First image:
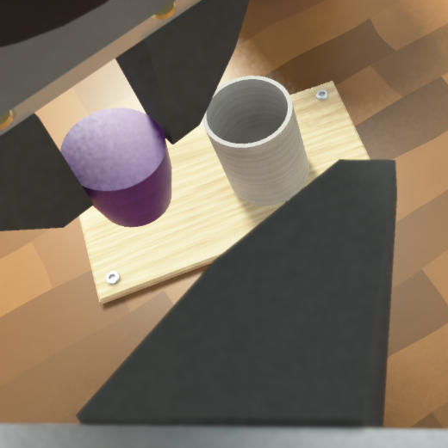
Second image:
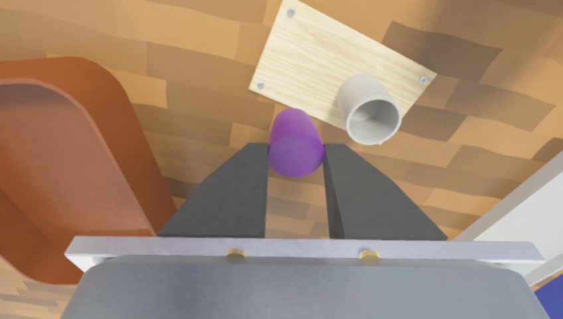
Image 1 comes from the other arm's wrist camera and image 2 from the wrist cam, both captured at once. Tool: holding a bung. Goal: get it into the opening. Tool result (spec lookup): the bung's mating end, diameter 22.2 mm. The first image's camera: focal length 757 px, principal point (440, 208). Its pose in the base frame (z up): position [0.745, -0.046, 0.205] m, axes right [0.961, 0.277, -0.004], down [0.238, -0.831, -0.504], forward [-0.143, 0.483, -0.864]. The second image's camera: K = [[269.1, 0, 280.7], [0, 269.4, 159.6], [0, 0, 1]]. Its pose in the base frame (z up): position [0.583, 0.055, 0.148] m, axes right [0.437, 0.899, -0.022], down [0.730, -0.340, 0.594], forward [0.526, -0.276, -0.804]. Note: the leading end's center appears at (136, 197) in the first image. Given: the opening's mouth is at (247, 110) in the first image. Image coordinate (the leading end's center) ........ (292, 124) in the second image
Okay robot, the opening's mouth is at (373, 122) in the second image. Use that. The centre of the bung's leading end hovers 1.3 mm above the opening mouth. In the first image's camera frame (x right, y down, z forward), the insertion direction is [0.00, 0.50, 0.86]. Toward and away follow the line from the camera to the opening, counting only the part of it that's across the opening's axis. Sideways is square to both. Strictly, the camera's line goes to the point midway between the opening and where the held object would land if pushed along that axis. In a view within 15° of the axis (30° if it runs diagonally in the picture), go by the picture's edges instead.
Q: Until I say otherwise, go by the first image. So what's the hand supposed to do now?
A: Tilt the bung's back end 6° to the left and 4° further from the camera, pivoting on its leading end. Move the bung 36.3 mm to the right and 12.8 mm further from the camera. Then slide it straight in.
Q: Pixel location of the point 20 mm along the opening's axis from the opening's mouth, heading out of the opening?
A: (229, 63)
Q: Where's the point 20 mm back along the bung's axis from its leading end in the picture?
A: (117, 155)
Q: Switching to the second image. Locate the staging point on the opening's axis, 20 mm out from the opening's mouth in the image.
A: (386, 145)
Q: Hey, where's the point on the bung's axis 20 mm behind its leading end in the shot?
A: (295, 152)
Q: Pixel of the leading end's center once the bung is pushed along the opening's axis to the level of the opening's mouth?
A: (292, 123)
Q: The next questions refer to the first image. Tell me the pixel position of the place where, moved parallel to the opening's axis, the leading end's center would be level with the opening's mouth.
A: (137, 199)
